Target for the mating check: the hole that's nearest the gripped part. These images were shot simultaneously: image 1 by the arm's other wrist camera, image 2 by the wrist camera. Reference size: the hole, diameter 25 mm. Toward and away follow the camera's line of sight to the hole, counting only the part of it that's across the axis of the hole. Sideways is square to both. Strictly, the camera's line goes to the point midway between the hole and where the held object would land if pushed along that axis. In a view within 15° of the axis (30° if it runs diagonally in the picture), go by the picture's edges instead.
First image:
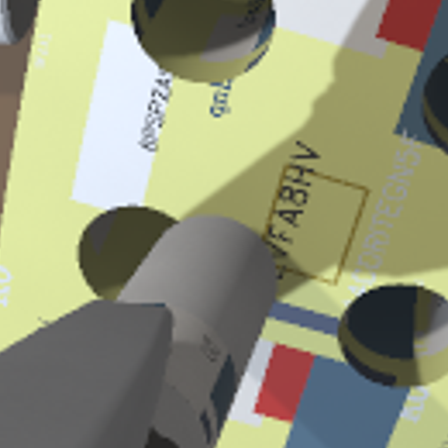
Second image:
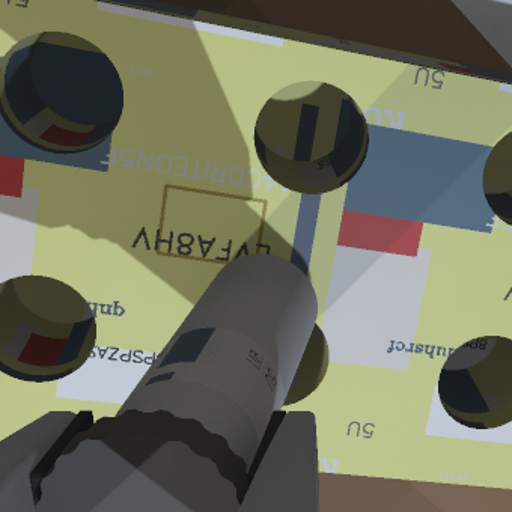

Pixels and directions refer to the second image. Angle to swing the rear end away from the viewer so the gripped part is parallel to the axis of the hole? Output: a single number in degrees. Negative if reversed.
-2

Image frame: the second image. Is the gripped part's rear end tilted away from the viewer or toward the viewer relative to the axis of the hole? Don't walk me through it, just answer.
away

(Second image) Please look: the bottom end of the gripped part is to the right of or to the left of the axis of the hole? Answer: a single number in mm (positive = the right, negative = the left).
-1.5

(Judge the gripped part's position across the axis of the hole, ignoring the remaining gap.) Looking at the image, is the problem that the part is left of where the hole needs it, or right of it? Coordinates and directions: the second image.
It's left of it.

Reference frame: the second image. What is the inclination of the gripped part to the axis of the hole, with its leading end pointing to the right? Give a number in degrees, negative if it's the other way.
+13

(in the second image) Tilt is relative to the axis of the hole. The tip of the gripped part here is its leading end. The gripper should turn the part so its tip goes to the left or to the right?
So the tip goes to the left.

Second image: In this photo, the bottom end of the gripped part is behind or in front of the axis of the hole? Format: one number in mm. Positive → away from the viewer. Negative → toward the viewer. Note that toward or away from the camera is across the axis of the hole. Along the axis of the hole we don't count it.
-14.9

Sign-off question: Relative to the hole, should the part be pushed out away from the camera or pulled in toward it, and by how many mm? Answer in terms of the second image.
Out away from the camera, 14.9 mm
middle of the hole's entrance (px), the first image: [140, 262]
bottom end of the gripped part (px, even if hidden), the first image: [214, 275]
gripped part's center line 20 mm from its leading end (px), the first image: [191, 317]
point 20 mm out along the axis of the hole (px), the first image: [116, 324]
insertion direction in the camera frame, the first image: [-0.01, -0.55, 0.84]
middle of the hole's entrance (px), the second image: [275, 357]
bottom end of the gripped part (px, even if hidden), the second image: [264, 303]
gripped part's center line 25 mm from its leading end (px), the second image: [239, 347]
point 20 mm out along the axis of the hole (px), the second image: [278, 391]
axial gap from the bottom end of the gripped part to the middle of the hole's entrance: 4.2 mm
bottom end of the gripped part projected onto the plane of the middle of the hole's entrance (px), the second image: [263, 297]
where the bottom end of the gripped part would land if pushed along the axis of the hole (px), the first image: [217, 263]
